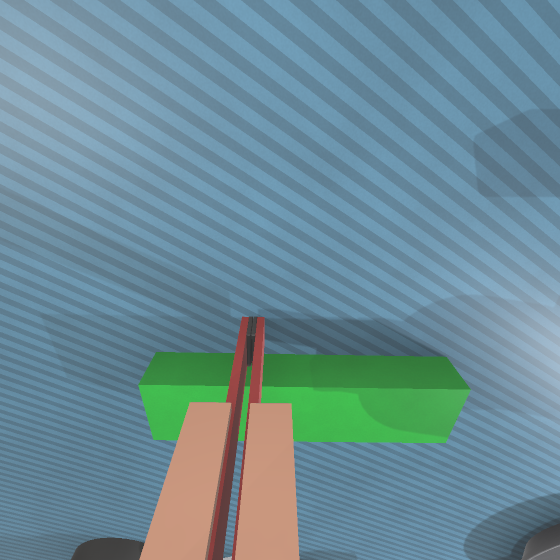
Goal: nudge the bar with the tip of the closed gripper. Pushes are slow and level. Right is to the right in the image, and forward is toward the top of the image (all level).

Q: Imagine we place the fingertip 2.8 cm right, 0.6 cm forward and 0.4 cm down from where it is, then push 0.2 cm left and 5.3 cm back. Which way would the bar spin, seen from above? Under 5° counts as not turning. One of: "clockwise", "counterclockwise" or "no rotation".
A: no rotation
